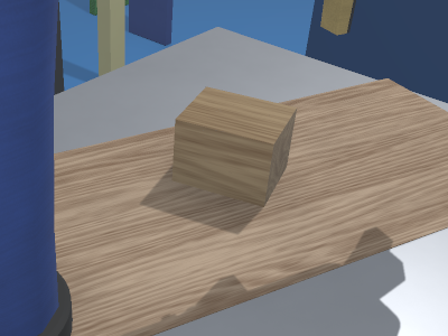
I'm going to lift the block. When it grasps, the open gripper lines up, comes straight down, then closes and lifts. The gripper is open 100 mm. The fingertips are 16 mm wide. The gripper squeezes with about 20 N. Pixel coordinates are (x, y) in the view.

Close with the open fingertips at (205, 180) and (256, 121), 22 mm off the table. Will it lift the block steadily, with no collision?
Yes.
